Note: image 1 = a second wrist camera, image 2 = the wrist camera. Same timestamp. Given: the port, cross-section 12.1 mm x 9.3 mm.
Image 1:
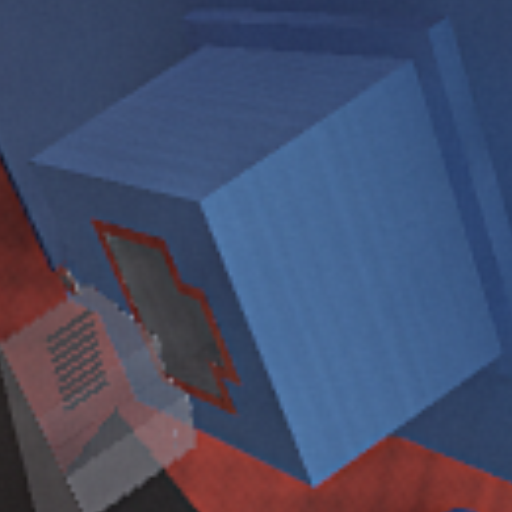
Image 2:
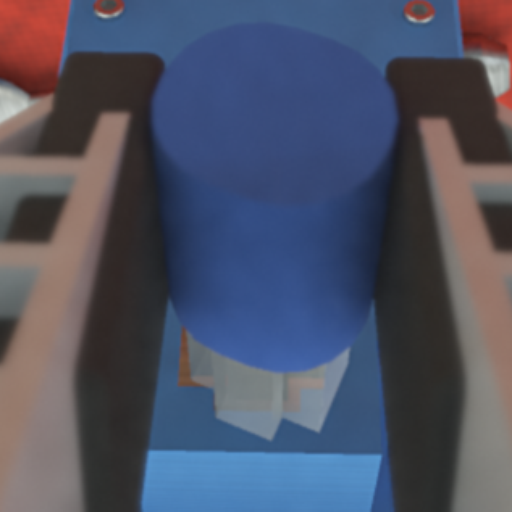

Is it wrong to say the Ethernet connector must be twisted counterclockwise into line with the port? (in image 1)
No
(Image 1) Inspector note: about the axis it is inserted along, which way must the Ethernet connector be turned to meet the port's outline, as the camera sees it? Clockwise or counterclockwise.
counterclockwise
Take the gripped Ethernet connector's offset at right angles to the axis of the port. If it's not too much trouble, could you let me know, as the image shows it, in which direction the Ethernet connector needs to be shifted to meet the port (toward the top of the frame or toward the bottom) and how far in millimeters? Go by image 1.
Toward the top of the frame, 2.0 mm
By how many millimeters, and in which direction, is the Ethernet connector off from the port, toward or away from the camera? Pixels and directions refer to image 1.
5.6 mm toward the camera
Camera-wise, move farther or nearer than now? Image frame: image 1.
Farther
